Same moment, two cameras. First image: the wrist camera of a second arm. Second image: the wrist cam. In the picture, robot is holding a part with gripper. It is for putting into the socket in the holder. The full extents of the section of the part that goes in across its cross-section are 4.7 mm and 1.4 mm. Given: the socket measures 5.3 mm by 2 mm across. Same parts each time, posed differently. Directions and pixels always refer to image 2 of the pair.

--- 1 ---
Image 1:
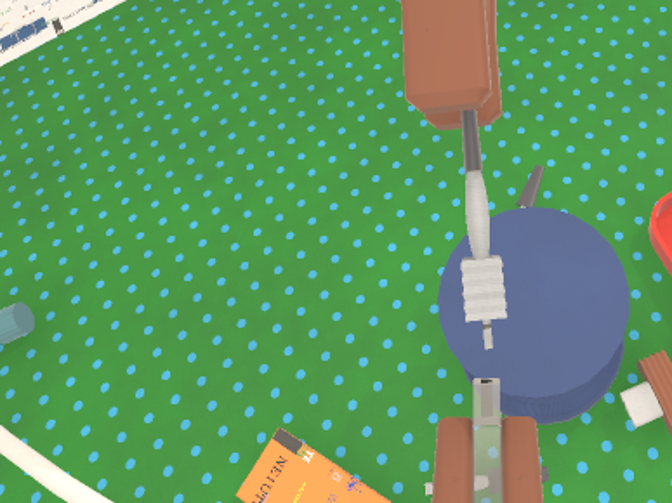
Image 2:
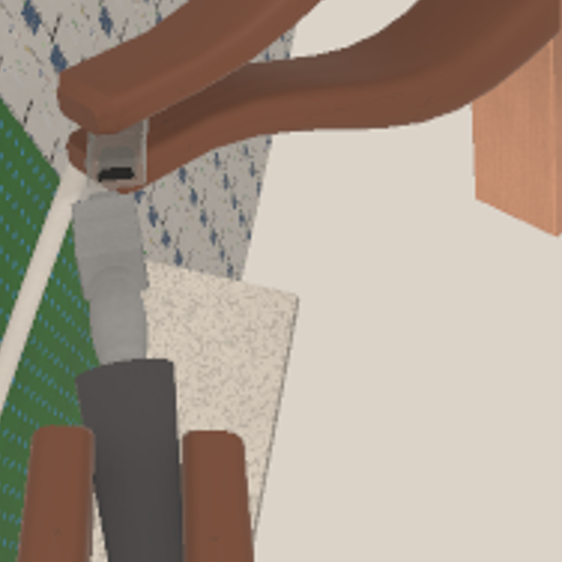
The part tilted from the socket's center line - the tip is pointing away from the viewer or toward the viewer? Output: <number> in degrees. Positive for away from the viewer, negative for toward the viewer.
-3

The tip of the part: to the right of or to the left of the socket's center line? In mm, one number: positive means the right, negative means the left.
-1
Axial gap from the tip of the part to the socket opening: 5 mm

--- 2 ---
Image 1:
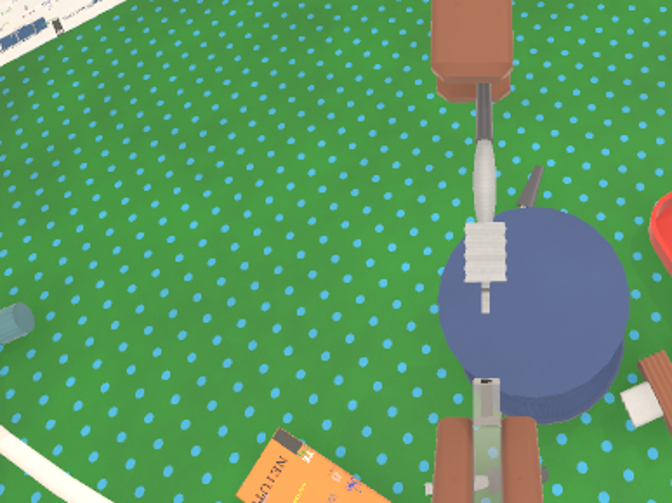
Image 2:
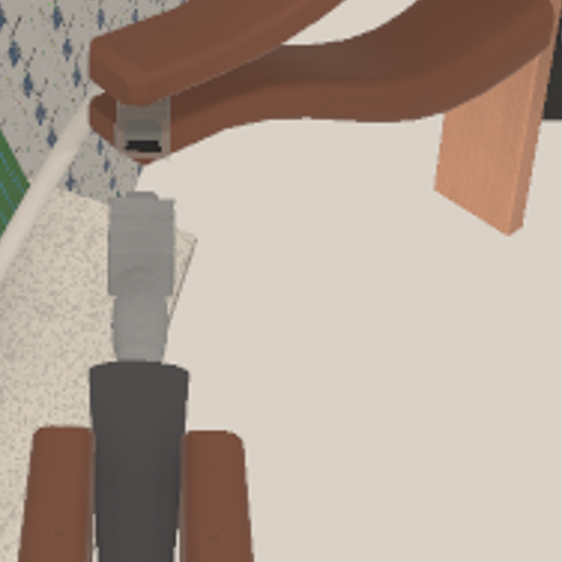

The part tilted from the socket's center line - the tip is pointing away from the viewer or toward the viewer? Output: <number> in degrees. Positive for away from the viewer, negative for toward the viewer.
0

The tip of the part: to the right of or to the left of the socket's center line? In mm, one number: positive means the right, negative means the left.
0
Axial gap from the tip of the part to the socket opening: 11 mm
